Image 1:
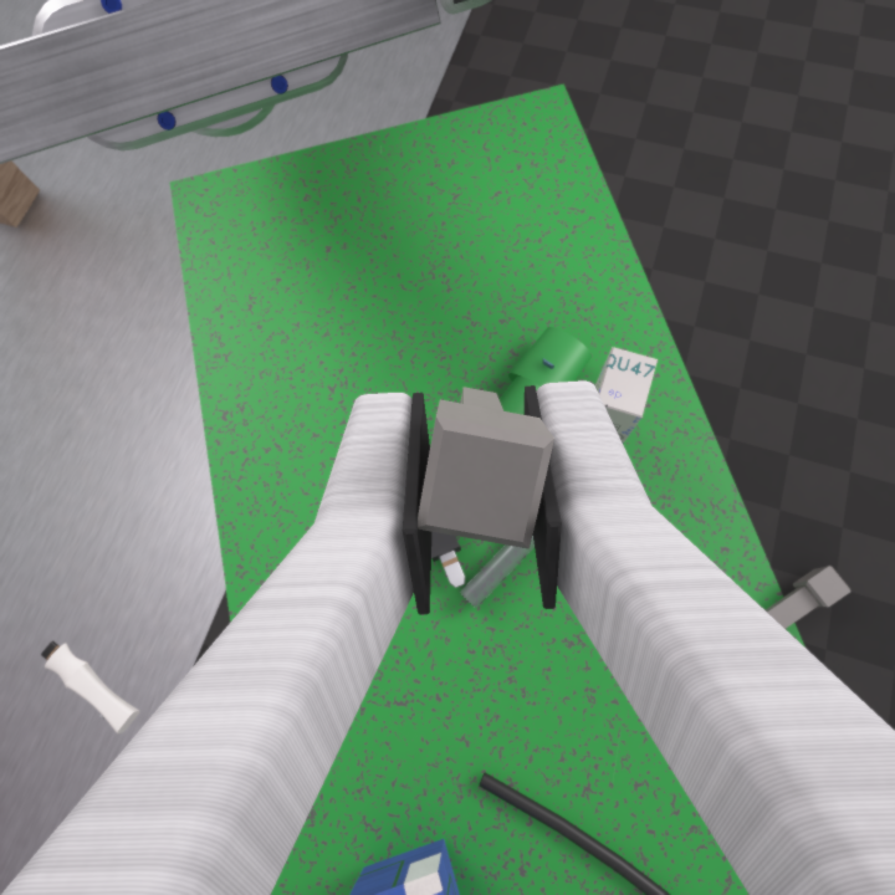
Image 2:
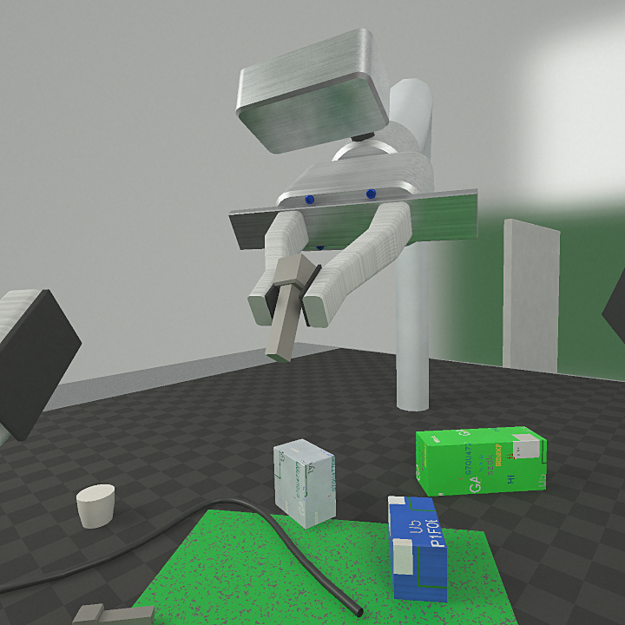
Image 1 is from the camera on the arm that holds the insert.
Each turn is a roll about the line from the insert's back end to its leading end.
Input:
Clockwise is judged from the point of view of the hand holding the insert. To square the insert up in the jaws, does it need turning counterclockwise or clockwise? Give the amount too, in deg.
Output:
counterclockwise, 14.1°
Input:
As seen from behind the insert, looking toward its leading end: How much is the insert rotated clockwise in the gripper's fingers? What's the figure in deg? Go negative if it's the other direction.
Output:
14.1
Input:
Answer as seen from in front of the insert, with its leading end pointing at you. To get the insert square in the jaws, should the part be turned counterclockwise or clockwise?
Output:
clockwise
